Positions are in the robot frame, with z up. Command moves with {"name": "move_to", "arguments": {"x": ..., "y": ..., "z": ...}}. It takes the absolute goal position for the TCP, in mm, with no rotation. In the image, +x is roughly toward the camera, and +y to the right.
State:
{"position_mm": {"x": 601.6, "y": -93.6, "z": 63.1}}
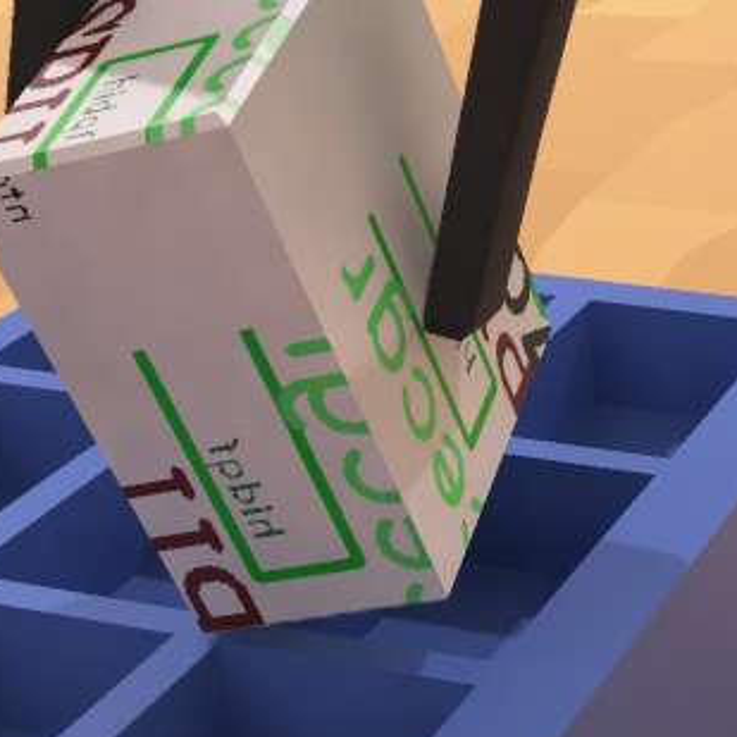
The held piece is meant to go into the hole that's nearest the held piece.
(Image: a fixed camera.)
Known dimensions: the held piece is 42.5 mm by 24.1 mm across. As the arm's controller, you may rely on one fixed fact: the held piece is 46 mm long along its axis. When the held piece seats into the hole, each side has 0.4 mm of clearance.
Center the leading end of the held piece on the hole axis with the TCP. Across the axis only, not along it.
{"name": "move_to", "arguments": {"x": 599.0, "y": -87.4, "z": 63.1}}
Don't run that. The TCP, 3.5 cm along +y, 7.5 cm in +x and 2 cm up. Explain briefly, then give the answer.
Now at {"x": 601.6, "y": -93.6, "z": 63.1}
Move by {"x": 75.0, "y": 35.0, "z": 20.0}
x: 601.6 + 75.0 = 676.6
y: -93.6 + 35.0 = -58.6
z: 63.1 + 20.0 = 83.1
So: {"name": "move_to", "arguments": {"x": 676.6, "y": -58.6, "z": 83.1}}
